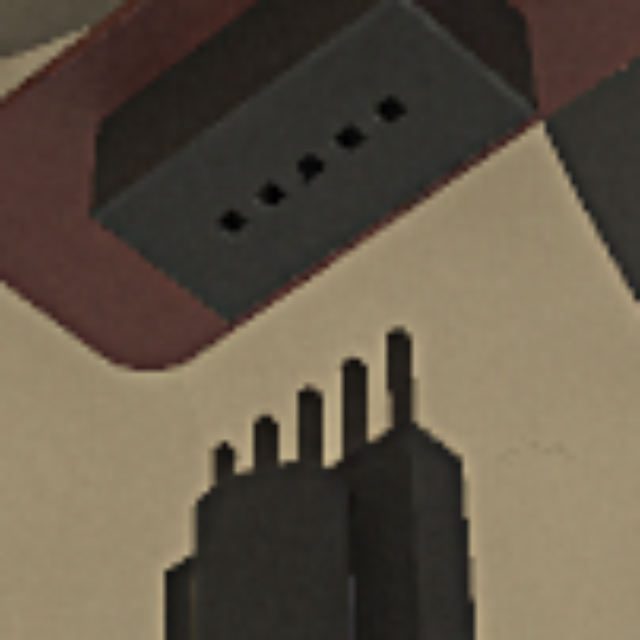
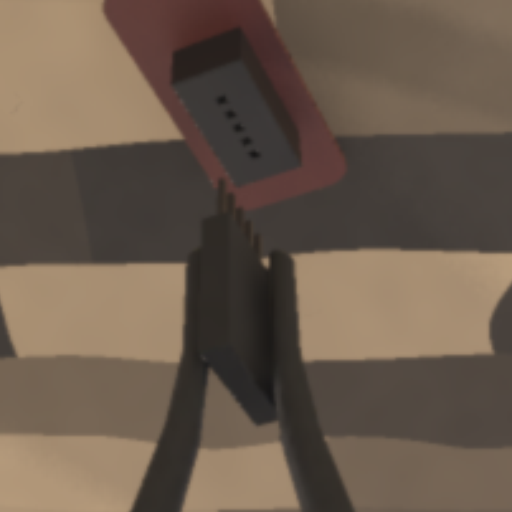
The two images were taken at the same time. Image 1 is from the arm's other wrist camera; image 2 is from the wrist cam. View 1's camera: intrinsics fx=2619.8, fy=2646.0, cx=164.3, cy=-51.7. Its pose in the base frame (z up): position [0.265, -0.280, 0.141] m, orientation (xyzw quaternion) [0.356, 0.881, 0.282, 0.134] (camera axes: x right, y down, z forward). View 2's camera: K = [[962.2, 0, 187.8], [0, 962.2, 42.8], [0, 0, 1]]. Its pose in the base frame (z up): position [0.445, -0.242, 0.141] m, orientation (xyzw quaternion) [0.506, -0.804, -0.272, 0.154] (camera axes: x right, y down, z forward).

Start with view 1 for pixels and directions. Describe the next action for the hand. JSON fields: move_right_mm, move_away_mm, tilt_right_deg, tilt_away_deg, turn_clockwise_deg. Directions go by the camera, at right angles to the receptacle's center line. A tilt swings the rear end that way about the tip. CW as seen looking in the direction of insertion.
{"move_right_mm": 0.2, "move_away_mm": 0.0, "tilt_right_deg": 0, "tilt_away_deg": 0, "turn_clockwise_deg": 0}
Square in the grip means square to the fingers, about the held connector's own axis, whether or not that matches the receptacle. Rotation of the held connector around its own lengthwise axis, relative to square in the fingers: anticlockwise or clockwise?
anticlockwise
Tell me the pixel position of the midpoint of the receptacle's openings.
(309, 169)
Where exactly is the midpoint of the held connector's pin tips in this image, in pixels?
(309, 393)
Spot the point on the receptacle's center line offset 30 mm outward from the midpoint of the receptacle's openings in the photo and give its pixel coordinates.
(314, 526)
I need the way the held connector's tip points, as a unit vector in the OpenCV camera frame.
[0.03, -0.59, 0.80]
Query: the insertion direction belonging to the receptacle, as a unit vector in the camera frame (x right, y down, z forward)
[0.04, -0.59, 0.80]
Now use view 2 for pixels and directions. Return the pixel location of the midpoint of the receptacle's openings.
(238, 128)
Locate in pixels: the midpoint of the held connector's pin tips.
(240, 208)
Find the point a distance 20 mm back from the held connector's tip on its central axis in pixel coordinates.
(241, 310)
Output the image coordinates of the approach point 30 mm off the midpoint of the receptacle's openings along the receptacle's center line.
(241, 258)
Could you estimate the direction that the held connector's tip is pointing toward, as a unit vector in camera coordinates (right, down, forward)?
[0.03, -0.59, 0.80]
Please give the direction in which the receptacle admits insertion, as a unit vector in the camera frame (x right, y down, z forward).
[0.03, -0.59, 0.80]
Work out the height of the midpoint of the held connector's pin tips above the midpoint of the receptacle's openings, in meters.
0.0198
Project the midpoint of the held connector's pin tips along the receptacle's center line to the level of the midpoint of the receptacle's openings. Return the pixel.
(238, 127)
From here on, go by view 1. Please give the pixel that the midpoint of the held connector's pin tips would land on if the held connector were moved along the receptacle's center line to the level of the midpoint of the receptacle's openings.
(306, 169)
